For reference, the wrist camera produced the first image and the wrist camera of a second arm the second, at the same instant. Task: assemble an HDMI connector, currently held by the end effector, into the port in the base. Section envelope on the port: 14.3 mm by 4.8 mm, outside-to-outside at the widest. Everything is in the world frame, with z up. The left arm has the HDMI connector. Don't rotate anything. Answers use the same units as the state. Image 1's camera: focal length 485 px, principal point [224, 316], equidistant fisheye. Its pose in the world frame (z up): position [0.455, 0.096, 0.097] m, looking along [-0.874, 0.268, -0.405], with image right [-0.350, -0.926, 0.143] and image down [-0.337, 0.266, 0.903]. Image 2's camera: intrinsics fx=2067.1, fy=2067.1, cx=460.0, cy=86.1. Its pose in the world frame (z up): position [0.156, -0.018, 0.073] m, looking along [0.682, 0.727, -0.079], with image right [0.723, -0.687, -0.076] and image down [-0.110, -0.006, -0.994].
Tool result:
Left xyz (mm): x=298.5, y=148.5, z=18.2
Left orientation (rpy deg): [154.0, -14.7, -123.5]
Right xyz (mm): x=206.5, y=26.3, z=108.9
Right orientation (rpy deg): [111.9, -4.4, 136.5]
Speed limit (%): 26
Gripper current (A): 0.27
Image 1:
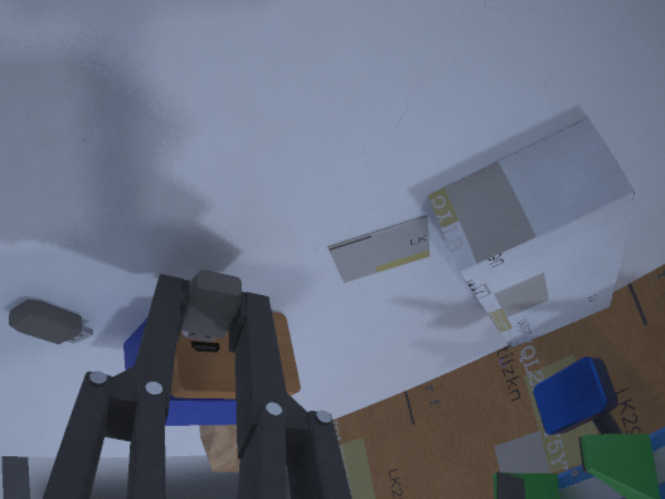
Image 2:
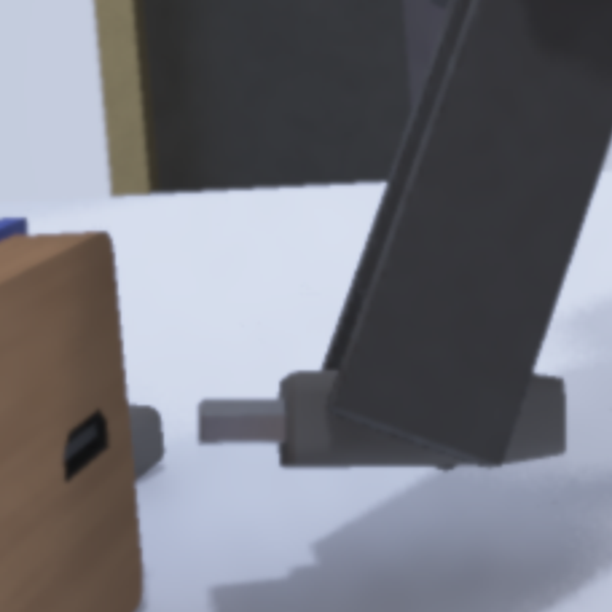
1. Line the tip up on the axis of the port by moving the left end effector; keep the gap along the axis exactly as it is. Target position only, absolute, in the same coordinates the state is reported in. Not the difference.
x=291.8, y=143.2, z=18.7
